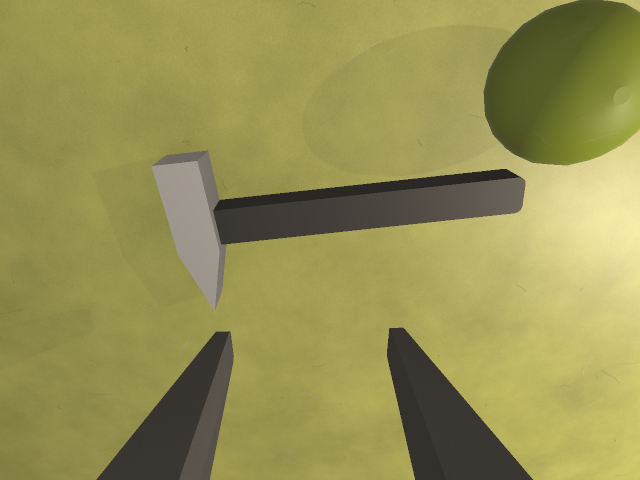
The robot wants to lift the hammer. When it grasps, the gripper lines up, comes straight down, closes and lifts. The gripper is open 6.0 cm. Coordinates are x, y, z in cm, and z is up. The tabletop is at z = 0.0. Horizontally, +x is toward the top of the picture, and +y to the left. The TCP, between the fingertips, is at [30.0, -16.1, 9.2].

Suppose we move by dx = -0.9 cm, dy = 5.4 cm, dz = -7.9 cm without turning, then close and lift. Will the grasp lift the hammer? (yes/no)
yes

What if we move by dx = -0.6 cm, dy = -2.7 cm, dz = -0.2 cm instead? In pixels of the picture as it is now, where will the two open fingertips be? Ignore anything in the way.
[302, 349] and [452, 346]

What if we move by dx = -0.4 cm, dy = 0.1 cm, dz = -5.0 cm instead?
[248, 283] and [366, 281]

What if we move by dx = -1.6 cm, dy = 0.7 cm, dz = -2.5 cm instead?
[231, 334] and [361, 331]

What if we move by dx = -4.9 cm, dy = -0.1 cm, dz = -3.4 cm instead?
[254, 372] and [369, 369]
